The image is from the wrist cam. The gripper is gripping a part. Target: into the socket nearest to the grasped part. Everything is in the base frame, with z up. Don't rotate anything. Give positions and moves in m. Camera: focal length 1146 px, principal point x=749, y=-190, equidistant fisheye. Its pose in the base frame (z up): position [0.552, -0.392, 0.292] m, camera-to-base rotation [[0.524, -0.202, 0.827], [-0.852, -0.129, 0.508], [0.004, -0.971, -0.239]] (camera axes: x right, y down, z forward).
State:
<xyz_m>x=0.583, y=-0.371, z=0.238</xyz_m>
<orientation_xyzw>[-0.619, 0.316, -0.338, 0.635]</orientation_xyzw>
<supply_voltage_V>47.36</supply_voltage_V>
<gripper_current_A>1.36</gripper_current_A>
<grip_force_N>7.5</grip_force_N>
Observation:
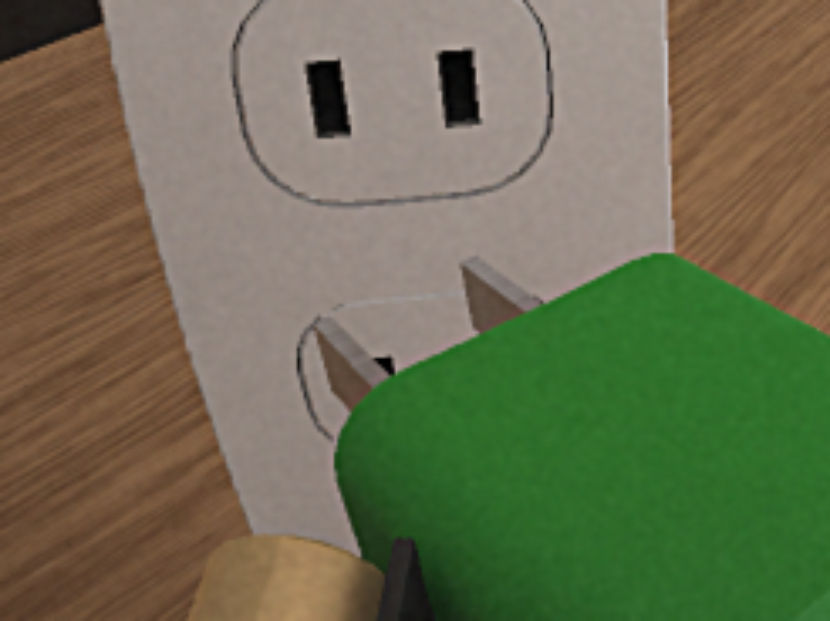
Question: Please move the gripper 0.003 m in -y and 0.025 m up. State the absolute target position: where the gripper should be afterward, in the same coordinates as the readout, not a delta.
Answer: x=0.583, y=-0.374, z=0.263
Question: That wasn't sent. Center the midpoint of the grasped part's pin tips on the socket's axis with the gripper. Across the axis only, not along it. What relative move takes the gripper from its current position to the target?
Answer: x=0.000, y=0.000, z=0.005
